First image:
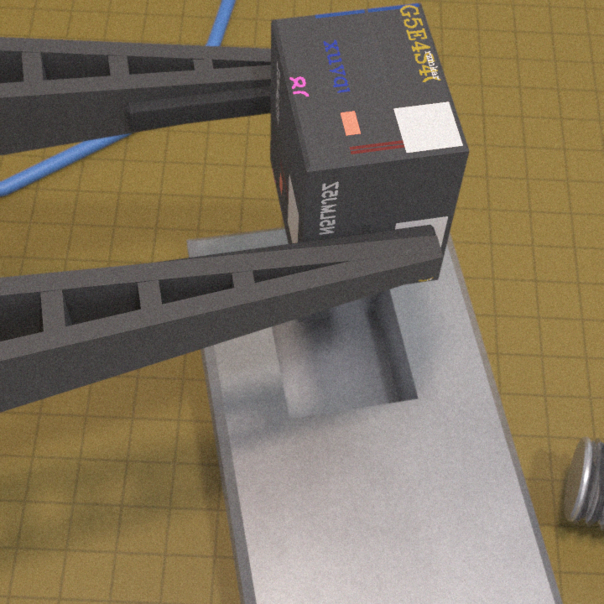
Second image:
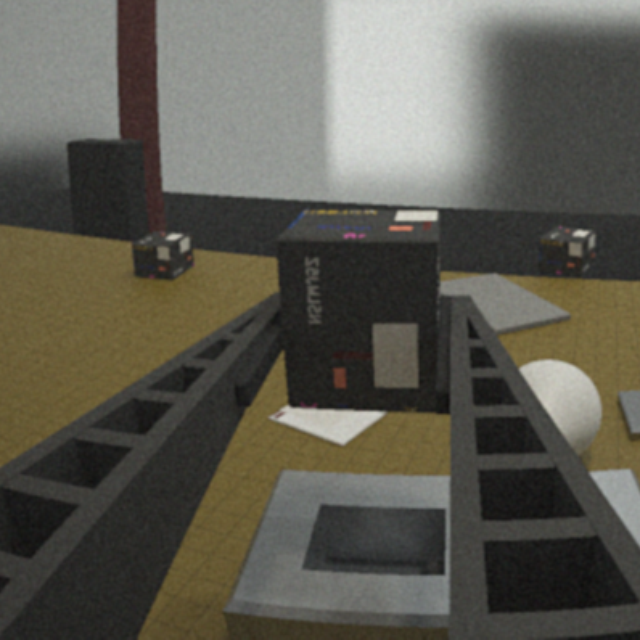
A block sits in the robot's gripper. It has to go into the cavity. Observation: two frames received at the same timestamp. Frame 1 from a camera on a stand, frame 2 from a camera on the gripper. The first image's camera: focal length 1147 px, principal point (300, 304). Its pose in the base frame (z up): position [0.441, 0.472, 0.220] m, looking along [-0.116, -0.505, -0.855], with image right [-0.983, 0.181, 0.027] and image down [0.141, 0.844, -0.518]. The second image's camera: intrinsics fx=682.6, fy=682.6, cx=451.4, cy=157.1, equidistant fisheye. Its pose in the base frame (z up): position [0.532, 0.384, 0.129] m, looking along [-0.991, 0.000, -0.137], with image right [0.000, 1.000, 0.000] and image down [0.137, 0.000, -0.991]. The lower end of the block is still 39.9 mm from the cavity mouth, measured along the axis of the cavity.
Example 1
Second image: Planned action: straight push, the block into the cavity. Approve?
Yes. It's lined up and straight, so slide it straight in.
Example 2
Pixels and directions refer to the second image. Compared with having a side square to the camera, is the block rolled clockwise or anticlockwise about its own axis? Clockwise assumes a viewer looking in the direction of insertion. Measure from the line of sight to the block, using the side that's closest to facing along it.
clockwise
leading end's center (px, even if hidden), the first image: (351, 220)
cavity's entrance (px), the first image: (338, 339)
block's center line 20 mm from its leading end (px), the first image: (360, 142)
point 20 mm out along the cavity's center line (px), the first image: (344, 284)
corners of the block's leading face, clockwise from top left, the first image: (274, 164), (395, 148), (433, 279), (303, 297)
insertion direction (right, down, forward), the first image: [-0.03, 0.52, 0.86]
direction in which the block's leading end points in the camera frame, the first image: [-0.03, 0.52, 0.86]
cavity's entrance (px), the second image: (377, 538)
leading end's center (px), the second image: (369, 386)
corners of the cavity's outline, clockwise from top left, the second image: (320, 504), (446, 508), (445, 576), (301, 569)
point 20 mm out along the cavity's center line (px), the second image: (373, 467)
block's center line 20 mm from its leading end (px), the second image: (365, 292)
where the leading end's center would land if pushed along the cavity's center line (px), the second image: (378, 539)
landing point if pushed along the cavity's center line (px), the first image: (338, 339)
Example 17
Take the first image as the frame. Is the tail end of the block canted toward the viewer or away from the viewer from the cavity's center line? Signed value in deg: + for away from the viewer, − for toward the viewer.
-0.1
